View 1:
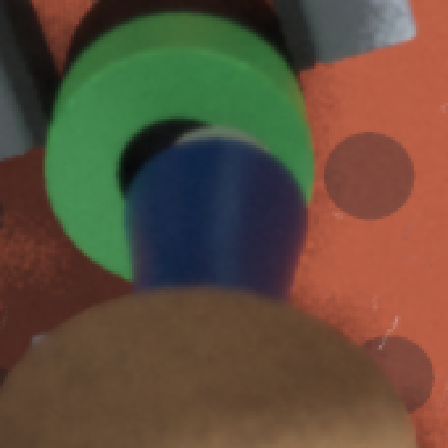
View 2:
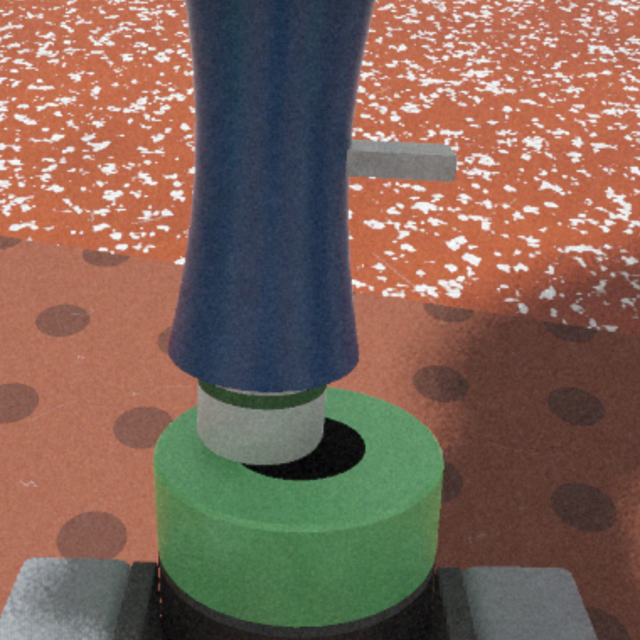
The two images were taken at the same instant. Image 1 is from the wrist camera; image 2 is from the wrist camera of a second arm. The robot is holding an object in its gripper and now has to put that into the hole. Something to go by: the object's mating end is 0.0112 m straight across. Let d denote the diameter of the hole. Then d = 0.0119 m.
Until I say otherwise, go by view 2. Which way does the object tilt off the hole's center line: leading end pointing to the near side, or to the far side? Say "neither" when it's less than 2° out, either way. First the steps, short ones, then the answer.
Leading end at (260, 433)
30 mm back along its center line: (275, 89)
If it were straight, that would be at (259, 88)
The difference has a component of 0.7 px to the near side
At about 1.74 px/mm, that's 0.7 / 1.74 = 0.4 mm
Its rear end leans asin(0.4 / 30) = 1° that way, so its leading end points to the far side
Final answer: neither

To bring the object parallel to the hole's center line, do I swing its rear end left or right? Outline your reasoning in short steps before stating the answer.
Leading end at (260, 433)
30 mm back along its center line: (275, 89)
If it were straight, that would be at (259, 88)
The difference has a component of 16.4 px right
At about 13.06 px/mm, that's 16.4 / 13.06 = 1.3 mm
Its rear end leans asin(1.3 / 30) = 2° that way, so its leading end points left
Final answer: left

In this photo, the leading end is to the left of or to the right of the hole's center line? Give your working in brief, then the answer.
Leading end at (260, 433), hole at (298, 445)
Gap along the axis ≈ 0.4 mm
Pushed straight in, it lands at (260, 437)
Its miss has a component of 38.3 px left
Scale that way ≈ 11.26 px/mm
Offset = 38.3 / 11.26 = 3.4 mm
Final answer: left

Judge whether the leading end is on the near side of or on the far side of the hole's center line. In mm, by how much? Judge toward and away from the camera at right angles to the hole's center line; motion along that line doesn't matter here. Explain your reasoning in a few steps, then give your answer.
View 2: leading end at (260, 433), hole at (298, 445)
View 1: leading end at (218, 178), hole at (179, 175)
Let g be the gap along the axis, d the offset away from view 2's camera, and s the offset to the right in view 2
s ≈ -3.4 mm
In view 2 it looks 1.0 mm out along the axis: 0.87 g + 0.49 d + 0.01 s = 1.0
In view 1 it looks 0.3 mm out along the axis: 0.45 g + 0.84 d + 0.31 s = 0.3
Solving: g = 0.4 mm, d = 1.4 mm
Final answer: far side, 1.4 mm

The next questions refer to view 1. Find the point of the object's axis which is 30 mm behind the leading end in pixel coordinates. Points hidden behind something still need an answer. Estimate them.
(206, 360)

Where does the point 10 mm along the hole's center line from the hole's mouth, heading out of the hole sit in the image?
(178, 226)

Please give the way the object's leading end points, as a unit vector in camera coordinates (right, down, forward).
[0.05, -0.44, 0.90]

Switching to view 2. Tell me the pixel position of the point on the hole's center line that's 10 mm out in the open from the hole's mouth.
(299, 340)

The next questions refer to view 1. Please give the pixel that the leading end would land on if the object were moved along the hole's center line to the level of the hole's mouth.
(218, 176)
